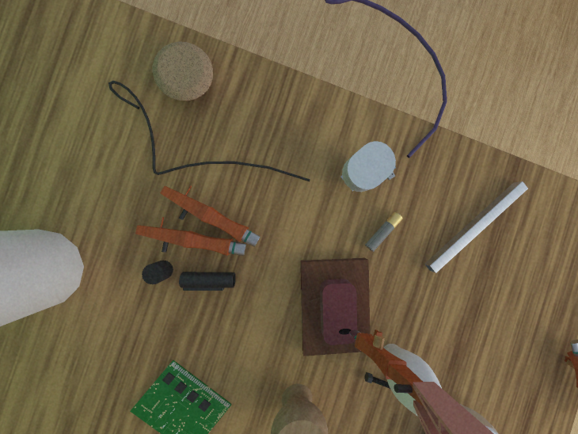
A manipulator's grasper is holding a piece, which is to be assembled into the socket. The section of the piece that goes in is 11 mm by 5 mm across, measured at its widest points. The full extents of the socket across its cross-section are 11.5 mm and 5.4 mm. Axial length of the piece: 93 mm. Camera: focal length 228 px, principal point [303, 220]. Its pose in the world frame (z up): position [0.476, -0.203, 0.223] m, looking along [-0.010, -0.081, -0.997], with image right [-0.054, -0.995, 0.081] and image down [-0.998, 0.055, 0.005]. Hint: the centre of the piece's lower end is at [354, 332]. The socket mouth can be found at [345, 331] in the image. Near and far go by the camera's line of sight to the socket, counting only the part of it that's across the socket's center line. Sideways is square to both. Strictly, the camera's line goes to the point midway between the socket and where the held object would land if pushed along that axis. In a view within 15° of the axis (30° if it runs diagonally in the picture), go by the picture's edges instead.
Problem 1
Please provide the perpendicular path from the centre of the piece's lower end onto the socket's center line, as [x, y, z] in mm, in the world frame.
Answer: [-2.9, 5.9, 0.0]
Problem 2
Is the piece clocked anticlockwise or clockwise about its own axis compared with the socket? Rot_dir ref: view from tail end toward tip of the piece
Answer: clockwise
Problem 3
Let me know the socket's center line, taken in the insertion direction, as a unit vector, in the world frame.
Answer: [0.00, 0.00, -1.00]
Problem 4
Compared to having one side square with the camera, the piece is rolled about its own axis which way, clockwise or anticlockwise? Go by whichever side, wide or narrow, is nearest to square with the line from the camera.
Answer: anticlockwise
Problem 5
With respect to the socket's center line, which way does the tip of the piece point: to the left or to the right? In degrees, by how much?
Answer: left, 12°
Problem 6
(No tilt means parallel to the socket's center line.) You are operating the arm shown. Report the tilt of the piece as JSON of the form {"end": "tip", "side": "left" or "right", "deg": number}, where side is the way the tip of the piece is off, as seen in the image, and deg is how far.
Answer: {"end": "tip", "side": "left", "deg": 12}
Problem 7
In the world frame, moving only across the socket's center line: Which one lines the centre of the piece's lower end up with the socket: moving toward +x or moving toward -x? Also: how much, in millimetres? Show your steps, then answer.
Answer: Move to the right ≈ -6.6 mm, along [0.45, -0.90, 0.00]
Move away from the viewer ≈ 0.0 mm, along [-0.90, -0.45, 0.00]
x: -6.6 × 0.45 + 0.0 × -0.9 = -3.0 mm
=> -x, 3.0 mm
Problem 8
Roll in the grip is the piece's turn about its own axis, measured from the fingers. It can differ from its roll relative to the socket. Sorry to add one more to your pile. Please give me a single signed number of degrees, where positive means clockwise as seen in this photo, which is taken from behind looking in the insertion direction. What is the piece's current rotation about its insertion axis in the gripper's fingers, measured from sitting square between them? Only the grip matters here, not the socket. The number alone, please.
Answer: 16
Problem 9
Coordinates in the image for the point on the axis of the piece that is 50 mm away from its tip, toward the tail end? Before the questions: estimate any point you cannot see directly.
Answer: [395, 369]
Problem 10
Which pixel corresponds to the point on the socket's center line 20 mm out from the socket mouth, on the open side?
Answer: [351, 343]
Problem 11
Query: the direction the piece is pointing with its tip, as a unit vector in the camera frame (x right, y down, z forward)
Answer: [-0.30, 0.01, 0.95]
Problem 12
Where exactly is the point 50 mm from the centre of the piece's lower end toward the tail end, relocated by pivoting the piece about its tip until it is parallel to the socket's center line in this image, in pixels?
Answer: [378, 372]
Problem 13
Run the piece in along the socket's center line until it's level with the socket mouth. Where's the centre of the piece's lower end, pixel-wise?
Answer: [351, 327]
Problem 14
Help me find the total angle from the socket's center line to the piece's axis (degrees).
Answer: 13°
